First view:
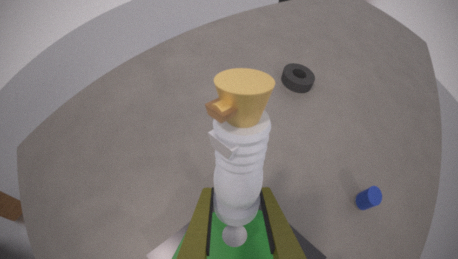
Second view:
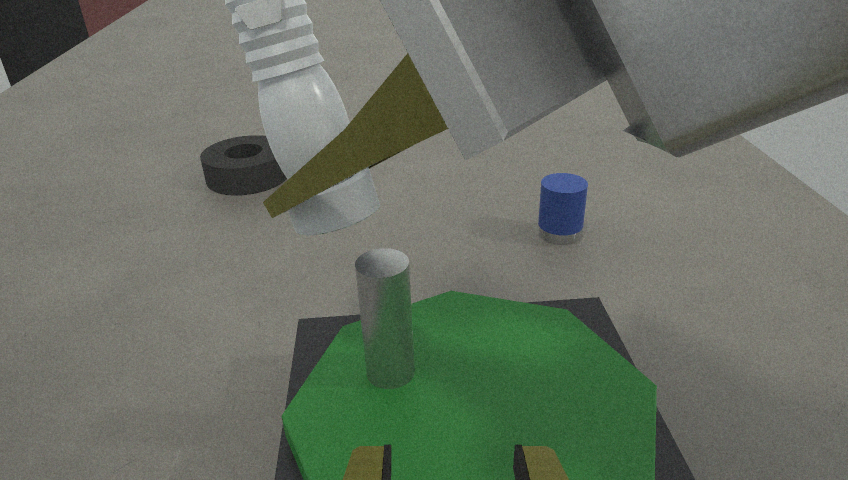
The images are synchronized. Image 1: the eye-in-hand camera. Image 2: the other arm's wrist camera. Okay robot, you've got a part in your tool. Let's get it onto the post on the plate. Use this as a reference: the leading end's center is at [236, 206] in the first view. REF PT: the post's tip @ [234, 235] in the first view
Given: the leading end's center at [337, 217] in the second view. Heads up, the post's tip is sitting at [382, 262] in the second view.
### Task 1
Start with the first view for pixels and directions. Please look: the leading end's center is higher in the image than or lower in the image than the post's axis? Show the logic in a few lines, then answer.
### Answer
Leading end at [236, 206], post at [234, 235]
Gap along the axis ≈ 7.7 mm
Pushed straight on, it lands at [235, 208]
Its miss has a component of 26.3 px up in the image
Scale that way ≈ 1.81 px/mm
Offset = 26.3 / 1.81 = 14.5 mm
=> higher

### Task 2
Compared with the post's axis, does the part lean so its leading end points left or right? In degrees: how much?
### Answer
right, 1 deg

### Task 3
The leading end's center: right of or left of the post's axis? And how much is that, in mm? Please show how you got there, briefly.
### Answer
Leading end at [236, 206], post at [234, 235]
Gap along the axis ≈ 7.7 mm
Pushed straight on, it lands at [235, 208]
Its miss has a component of 0.9 px right
Scale that way ≈ 1.89 px/mm
Offset = 0.9 / 1.89 = 0.5 mm
=> right, 0.5 mm

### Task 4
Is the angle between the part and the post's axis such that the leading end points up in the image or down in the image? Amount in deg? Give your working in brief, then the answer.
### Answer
Leading end at [236, 206]
50 mm back along its center line: [241, 131]
If it were straight, that would be at [245, 174]
The difference has a component of 45.8 px up in the image
At about 3.22 px/mm, that's 45.8 / 3.22 = 14.2 mm
Its rear end leans asin(14.2 / 50) = 16° that way, so its leading end points down in the image
=> down, 16 deg

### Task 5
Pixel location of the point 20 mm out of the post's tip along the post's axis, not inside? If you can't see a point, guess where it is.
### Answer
[236, 234]

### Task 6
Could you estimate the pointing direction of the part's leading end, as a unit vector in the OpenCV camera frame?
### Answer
[0.00, 0.76, 0.65]

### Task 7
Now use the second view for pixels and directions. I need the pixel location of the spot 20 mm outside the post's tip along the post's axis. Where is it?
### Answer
[376, 188]

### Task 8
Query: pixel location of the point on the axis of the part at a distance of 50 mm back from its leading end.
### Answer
[268, 10]

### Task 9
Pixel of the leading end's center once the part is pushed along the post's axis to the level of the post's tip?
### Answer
[340, 243]

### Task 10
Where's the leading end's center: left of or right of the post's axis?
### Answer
left
